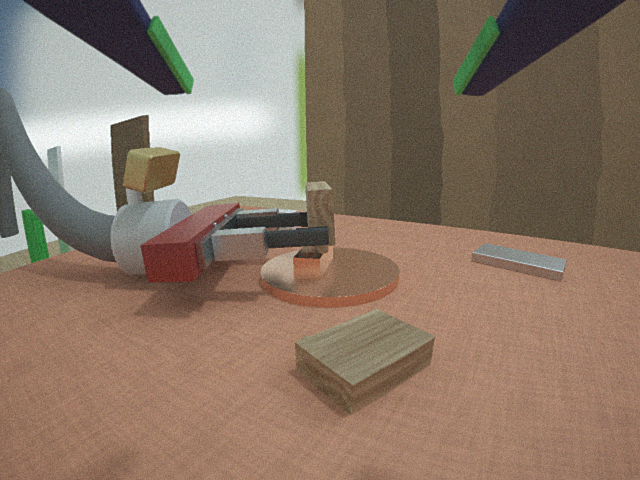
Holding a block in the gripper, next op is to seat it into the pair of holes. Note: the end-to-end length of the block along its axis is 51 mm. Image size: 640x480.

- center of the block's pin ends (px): (321, 246)
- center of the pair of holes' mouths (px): (314, 247)
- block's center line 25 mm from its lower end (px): (319, 216)
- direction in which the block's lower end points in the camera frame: [0.06, 0.96, 0.27]
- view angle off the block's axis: 73.6°
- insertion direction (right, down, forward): [0.02, 0.96, 0.27]
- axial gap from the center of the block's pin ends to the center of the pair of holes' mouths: 1.7 mm
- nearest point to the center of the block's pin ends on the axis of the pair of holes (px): (314, 245)
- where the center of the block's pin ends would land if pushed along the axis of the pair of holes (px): (321, 248)

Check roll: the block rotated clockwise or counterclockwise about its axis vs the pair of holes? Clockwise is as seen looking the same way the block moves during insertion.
counterclockwise

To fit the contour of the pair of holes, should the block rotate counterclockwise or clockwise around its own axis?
clockwise

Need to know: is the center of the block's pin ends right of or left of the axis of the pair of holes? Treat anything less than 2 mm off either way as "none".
right

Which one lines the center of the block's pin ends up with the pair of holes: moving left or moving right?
left

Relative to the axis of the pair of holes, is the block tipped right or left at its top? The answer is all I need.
left

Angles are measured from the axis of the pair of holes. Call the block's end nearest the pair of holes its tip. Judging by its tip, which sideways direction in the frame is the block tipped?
Right

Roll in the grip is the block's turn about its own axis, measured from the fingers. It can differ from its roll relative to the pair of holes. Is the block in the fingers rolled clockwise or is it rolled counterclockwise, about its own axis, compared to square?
counterclockwise

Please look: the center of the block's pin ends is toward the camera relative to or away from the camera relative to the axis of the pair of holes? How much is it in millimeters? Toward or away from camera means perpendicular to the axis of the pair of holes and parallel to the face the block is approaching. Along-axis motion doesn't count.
Hard to tell from this view: probably between 5.0 mm toward and 8.0 mm away. A closer look or another angle would help.
